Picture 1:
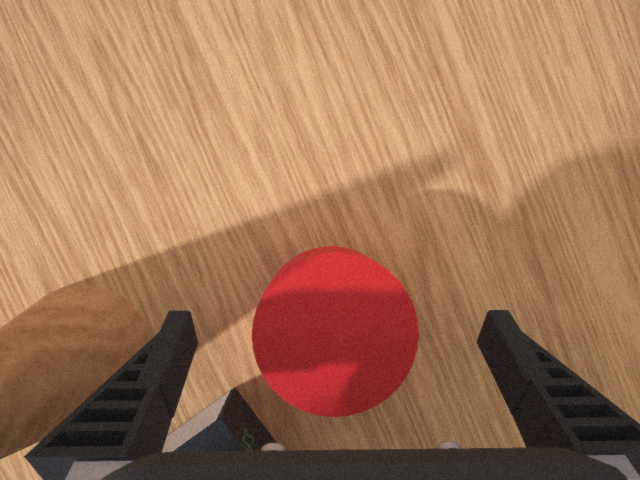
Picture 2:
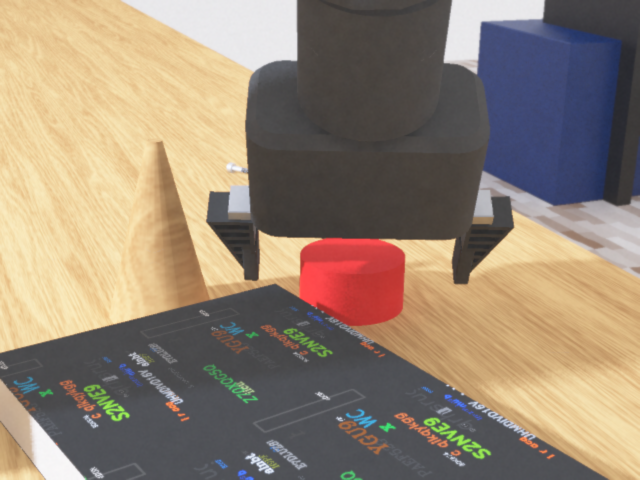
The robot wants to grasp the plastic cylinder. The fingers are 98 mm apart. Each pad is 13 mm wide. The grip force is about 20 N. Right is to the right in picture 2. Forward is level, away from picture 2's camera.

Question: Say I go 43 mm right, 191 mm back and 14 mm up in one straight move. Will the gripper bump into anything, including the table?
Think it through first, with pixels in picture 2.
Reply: Path of the gripper's tip: (355, 270) to (513, 453)
Height above the table: 18 mm to 33 mm
After 24 mm, a finger hits the book at (264, 287).
Answer: Yes.
